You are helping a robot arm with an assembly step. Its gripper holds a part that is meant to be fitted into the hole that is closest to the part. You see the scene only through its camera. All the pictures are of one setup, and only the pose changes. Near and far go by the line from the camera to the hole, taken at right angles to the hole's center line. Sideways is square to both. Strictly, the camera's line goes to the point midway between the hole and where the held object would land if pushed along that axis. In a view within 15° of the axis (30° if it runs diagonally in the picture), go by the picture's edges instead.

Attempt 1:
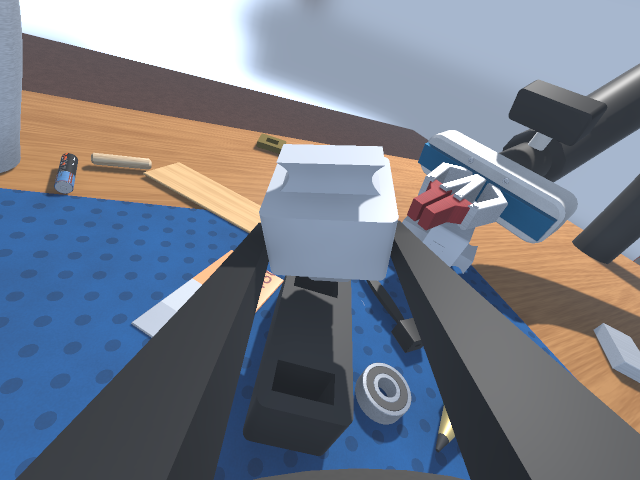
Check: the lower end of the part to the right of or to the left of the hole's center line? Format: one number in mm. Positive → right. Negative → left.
4.7

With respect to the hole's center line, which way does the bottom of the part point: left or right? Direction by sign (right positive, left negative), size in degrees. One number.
16

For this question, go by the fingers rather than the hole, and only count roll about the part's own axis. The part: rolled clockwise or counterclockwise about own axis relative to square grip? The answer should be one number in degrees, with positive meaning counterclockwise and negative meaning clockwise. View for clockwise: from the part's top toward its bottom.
-5

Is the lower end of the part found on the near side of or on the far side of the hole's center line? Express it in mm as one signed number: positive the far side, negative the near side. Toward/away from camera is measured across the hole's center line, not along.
-2.5

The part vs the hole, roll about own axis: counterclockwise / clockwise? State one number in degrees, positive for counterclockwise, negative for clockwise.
1

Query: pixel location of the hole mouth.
(316, 283)

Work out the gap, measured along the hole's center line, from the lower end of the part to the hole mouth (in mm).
12.7 mm

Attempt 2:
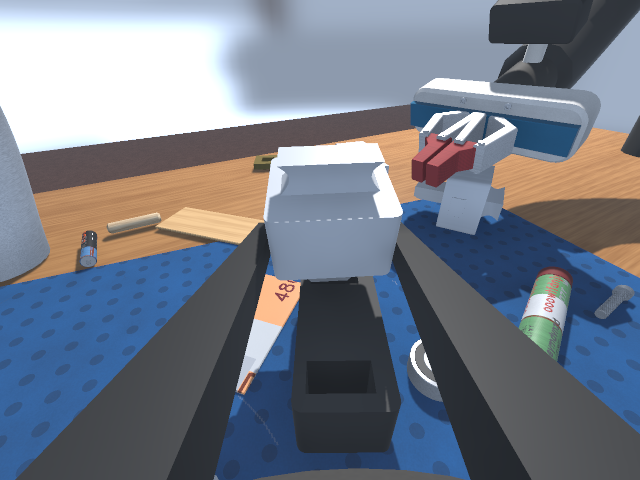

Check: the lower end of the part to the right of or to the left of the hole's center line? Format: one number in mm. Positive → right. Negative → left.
-2.7

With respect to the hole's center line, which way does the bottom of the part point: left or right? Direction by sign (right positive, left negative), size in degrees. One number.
0

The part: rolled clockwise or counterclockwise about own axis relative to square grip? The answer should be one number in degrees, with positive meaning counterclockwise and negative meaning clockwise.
3

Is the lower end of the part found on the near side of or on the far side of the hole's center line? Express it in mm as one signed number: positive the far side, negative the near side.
-0.6

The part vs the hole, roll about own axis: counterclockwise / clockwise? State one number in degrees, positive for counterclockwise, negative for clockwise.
3

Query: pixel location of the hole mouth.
(333, 275)

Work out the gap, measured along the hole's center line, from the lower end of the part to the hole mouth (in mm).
1.1 mm

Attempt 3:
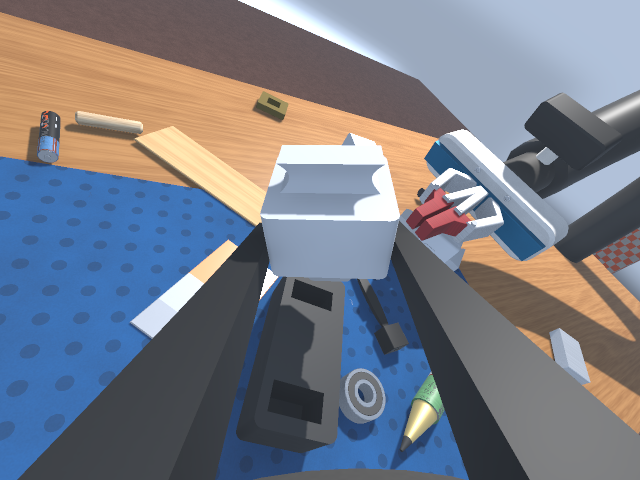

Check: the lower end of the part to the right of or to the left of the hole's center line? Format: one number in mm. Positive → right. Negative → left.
-0.1

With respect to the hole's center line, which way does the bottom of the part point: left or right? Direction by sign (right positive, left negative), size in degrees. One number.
24

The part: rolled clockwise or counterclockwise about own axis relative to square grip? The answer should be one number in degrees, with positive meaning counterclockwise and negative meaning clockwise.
-3

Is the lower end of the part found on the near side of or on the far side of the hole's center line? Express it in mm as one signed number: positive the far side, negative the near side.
-0.2

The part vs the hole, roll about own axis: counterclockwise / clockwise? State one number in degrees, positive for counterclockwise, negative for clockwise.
3

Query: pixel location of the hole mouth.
(312, 295)

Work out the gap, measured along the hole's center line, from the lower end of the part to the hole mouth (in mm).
23.5 mm

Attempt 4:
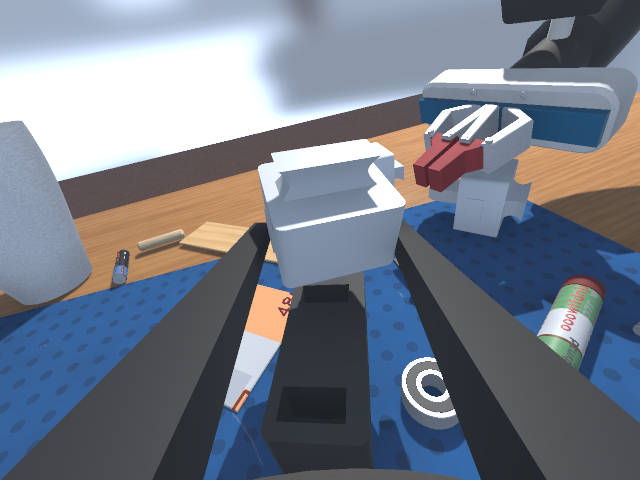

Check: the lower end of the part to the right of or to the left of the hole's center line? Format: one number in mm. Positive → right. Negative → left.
2.4

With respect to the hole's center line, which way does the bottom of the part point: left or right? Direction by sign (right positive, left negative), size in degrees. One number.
-6

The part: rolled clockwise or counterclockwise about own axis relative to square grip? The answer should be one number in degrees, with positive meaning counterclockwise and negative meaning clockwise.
16

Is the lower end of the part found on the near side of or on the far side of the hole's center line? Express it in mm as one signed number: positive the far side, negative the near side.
5.9

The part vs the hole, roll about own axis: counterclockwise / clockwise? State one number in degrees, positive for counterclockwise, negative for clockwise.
21

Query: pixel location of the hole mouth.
(324, 293)

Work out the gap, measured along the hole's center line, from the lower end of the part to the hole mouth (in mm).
8.1 mm
